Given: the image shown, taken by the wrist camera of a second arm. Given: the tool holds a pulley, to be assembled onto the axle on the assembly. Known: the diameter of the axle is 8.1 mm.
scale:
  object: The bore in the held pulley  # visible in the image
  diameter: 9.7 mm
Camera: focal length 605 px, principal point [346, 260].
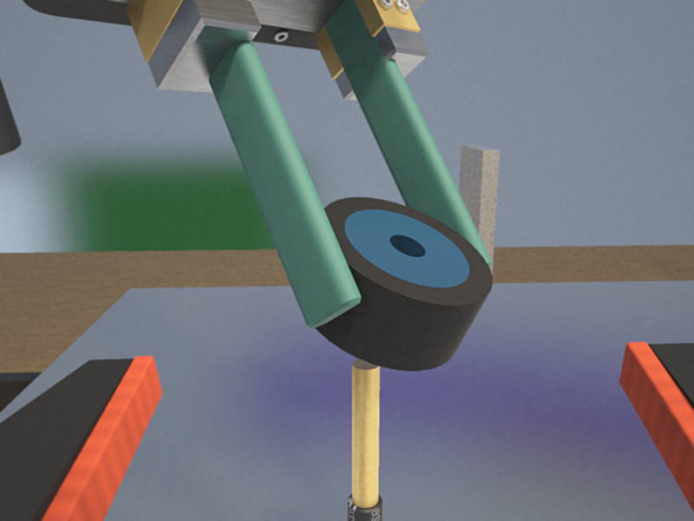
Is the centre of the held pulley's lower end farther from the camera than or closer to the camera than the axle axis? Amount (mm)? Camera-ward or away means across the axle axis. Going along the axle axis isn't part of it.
9.2 mm closer
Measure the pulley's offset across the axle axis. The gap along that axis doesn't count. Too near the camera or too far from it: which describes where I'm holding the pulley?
Too near the camera.
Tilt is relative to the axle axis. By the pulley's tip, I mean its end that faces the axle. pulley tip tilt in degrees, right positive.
-20
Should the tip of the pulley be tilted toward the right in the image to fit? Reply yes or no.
yes
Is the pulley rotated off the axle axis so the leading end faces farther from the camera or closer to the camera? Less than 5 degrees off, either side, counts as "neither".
farther
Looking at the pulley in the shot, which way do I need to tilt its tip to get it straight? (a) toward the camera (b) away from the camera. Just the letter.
a
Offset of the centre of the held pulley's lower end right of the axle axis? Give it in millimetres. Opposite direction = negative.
3.2
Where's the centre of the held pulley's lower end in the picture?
[377, 310]
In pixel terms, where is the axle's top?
[365, 364]
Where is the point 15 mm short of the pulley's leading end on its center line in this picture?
[398, 266]
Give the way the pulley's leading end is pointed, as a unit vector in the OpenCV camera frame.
[-0.33, 0.80, 0.50]
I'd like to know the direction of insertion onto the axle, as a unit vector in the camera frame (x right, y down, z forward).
[0.00, 0.97, 0.25]
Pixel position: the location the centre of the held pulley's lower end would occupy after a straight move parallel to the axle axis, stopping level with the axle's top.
[376, 378]
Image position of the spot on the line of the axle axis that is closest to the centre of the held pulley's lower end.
[366, 299]
